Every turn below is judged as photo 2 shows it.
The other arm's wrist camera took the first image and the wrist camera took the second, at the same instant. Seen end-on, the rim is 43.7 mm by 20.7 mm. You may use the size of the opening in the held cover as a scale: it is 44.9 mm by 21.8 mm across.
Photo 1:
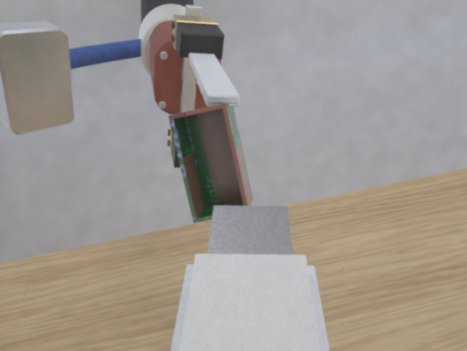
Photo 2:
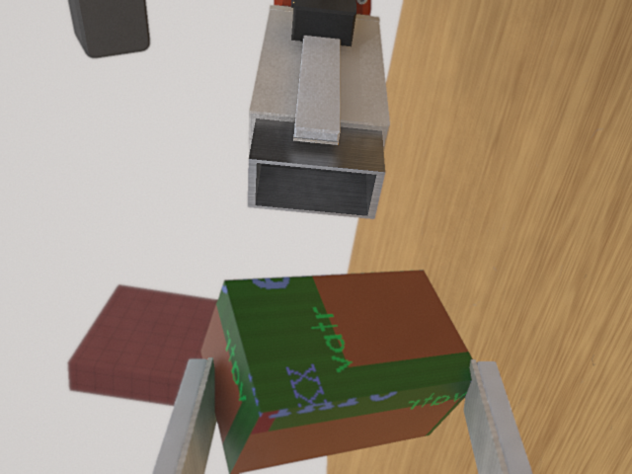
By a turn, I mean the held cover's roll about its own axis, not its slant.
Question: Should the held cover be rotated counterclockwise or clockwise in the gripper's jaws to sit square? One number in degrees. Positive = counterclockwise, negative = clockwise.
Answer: +21
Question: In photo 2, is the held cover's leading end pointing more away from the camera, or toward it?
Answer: Away
